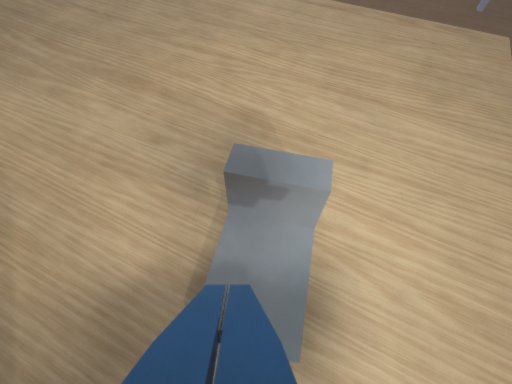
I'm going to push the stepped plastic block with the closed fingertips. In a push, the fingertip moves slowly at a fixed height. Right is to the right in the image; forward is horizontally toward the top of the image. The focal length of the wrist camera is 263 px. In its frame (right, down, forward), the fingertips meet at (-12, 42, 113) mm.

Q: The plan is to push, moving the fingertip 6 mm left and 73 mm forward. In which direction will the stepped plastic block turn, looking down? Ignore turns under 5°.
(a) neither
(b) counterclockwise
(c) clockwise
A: c

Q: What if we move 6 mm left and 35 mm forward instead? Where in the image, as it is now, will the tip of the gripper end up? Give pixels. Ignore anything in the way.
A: (219, 216)

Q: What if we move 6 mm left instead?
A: (213, 288)
